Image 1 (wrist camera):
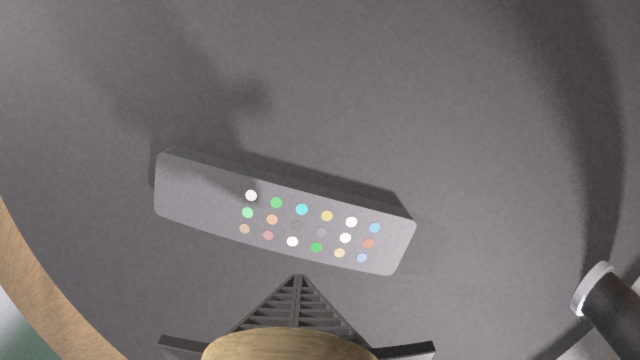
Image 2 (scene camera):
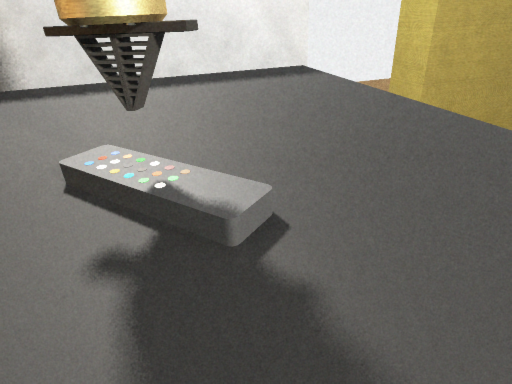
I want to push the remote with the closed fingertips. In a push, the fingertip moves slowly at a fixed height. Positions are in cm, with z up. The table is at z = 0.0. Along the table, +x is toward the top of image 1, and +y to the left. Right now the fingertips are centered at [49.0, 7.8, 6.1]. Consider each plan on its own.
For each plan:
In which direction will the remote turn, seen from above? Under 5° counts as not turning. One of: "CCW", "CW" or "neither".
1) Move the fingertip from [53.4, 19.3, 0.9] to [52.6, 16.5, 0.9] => neither
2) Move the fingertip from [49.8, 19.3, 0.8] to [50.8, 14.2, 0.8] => CW
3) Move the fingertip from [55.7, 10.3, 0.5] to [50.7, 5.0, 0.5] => CW
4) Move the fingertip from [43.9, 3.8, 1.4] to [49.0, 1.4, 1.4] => CCW
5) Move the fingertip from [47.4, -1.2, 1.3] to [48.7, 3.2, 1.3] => neither
